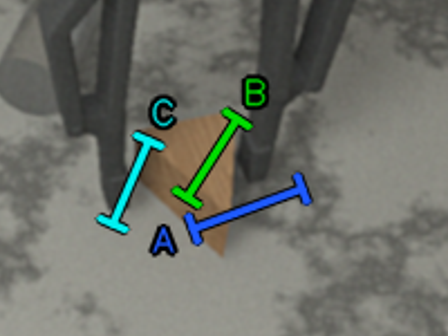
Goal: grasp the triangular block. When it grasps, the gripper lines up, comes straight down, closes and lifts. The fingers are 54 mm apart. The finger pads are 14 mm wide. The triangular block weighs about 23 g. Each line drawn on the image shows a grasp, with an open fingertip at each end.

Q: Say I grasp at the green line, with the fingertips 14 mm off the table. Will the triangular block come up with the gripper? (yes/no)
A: no
